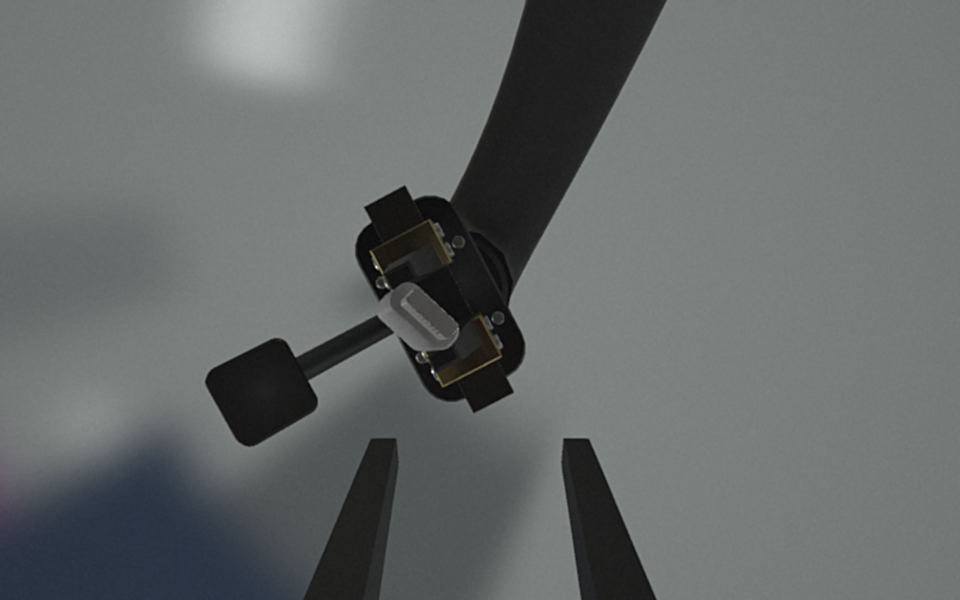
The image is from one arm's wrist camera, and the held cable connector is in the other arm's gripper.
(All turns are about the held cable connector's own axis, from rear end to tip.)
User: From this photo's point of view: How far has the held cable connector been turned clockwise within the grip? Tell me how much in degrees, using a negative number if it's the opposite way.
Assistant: -20
